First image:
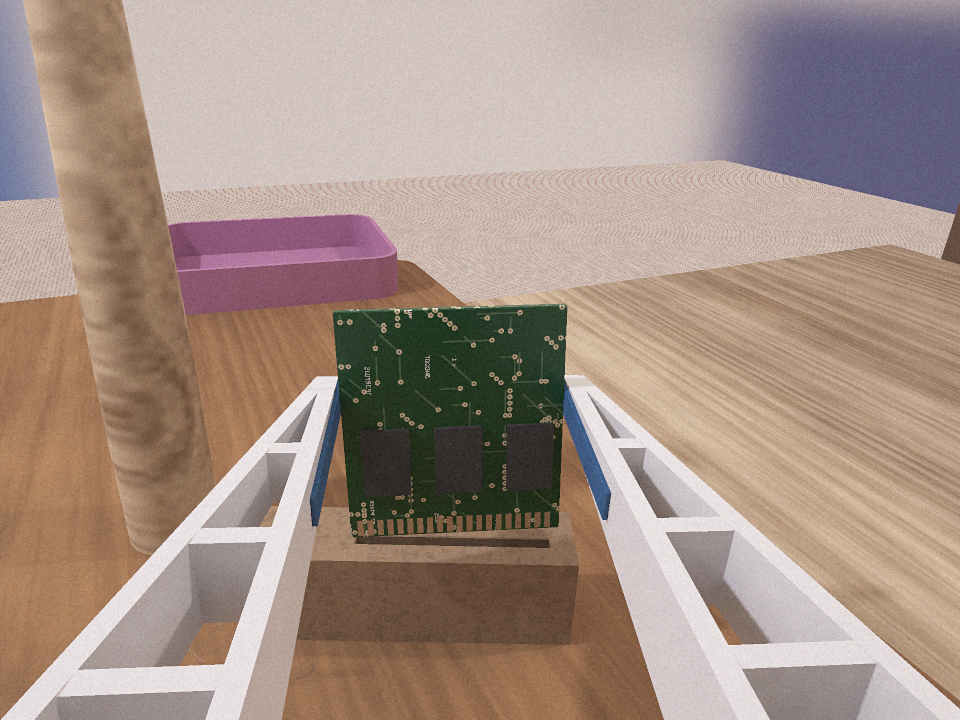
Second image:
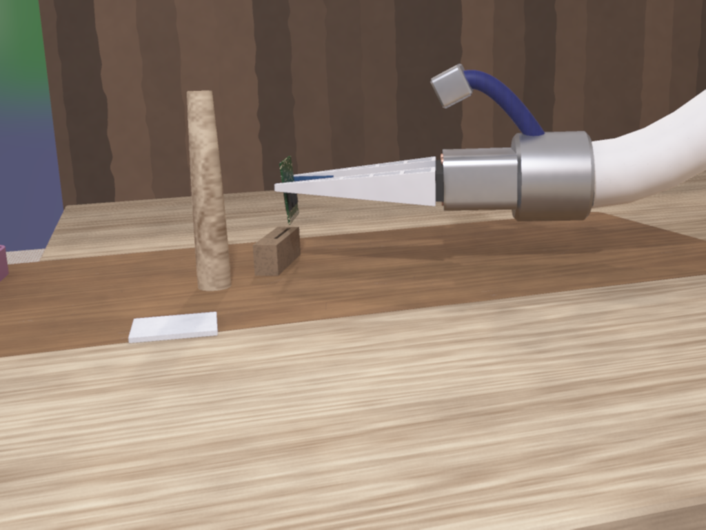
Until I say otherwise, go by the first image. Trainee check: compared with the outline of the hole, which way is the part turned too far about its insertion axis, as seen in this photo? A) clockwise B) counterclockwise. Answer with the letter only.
B
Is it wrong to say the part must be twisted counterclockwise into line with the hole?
Yes
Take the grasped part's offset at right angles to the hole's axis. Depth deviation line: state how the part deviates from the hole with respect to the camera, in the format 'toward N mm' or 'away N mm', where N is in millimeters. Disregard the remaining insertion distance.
toward 9.8 mm
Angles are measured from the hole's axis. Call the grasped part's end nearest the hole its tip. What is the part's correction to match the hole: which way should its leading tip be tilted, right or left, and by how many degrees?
Left, 2 degrees
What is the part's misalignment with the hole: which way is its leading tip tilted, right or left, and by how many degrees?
Right, 2 degrees
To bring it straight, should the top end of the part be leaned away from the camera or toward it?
Lean it 5 degrees toward the camera.
